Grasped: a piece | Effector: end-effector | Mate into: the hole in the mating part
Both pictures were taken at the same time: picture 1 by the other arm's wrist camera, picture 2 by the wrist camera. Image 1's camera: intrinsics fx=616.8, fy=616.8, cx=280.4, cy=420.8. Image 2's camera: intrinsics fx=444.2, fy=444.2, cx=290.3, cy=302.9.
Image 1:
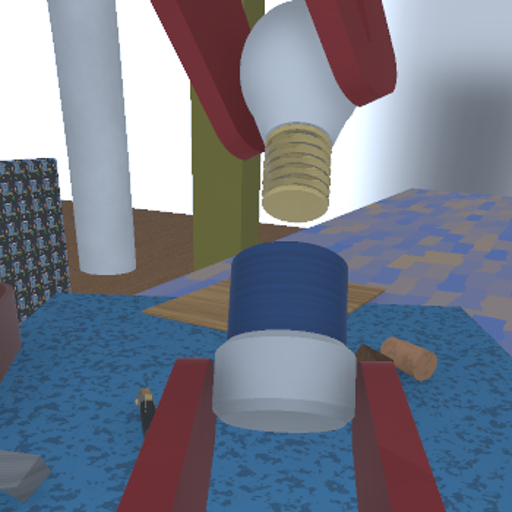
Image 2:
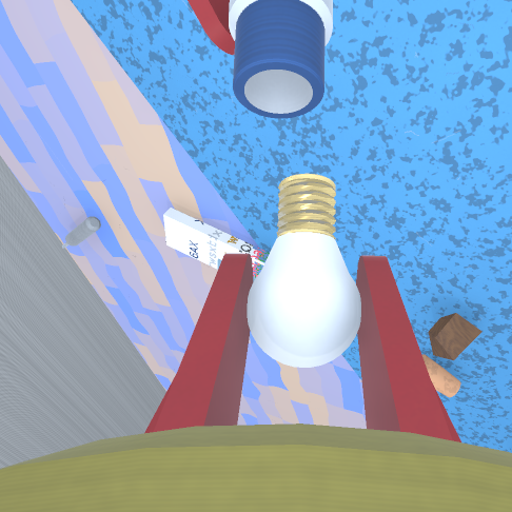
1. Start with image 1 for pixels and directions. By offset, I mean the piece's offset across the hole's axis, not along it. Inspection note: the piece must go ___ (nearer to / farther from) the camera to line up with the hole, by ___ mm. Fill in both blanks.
Nearer to, 9.9 mm
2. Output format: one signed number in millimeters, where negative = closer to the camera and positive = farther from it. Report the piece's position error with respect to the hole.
9.9
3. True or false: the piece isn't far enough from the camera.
False
